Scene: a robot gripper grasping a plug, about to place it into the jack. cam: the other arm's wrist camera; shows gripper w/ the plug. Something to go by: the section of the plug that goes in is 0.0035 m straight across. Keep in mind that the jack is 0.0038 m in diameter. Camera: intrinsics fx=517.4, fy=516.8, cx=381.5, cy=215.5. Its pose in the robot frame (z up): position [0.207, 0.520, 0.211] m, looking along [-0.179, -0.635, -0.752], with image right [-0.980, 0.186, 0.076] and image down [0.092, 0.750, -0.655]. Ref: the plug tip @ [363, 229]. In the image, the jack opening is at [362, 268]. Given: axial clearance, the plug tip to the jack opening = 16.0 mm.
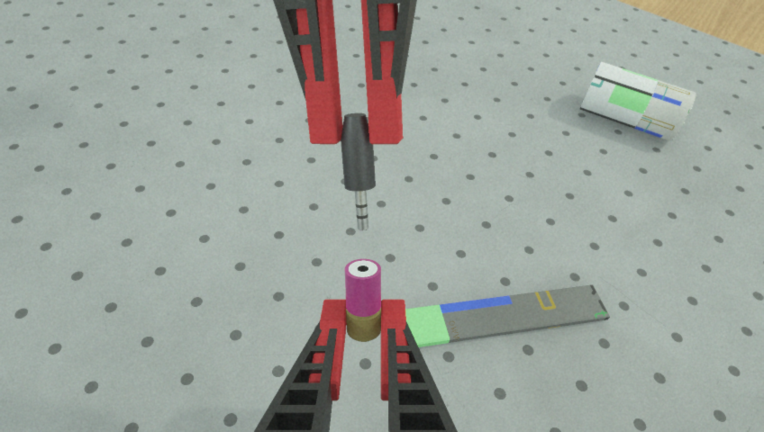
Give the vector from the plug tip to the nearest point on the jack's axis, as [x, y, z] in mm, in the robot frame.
[-0.1, -2.0, -0.8]

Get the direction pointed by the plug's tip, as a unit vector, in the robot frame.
[-0.03, 0.47, -0.88]

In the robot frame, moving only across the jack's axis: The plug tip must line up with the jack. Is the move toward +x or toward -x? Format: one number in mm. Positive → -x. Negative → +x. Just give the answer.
+0.1

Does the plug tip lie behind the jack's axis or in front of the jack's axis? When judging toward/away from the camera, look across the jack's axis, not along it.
in front

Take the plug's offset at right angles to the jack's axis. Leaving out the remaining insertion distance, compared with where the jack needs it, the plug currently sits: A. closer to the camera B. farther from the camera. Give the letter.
A

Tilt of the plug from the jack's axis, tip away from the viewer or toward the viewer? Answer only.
toward

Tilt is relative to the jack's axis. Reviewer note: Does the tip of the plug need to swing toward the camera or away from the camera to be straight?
The tip needs to swing 6.9° away from the camera.

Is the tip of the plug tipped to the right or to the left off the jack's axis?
right

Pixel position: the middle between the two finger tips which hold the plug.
[356, 141]

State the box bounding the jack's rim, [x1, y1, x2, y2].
[357, 265, 368, 272]

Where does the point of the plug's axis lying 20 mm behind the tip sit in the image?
[358, 166]

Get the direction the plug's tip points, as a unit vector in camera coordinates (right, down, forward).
[0.05, 0.93, 0.37]

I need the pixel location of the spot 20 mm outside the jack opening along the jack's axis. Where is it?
[362, 214]

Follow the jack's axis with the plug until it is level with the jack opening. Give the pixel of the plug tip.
[363, 272]
